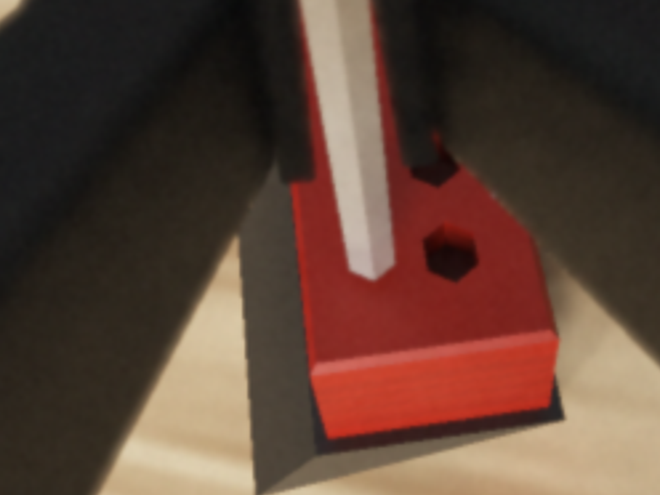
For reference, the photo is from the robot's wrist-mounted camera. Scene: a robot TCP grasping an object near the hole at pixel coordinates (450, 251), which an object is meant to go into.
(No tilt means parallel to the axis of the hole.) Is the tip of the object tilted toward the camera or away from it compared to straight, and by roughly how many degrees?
Away from the camera, 2.0°
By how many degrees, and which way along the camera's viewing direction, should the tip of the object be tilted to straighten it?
2.0° toward the camera
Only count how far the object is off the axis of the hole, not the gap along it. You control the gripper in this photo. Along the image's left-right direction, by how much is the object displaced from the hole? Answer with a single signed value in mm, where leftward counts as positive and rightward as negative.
+7.4 mm
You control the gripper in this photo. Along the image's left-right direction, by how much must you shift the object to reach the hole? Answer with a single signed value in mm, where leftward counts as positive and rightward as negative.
-7.4 mm
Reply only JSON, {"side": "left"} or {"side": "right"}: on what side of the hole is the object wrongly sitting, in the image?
{"side": "left"}
